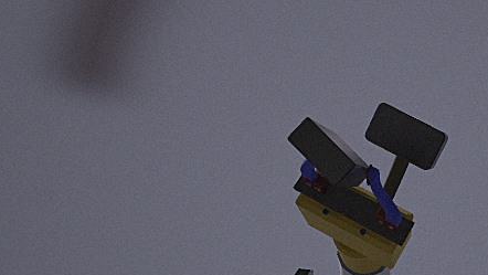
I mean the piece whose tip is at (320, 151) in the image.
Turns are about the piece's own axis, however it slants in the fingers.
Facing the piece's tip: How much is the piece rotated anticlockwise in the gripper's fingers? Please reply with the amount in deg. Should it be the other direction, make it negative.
-18
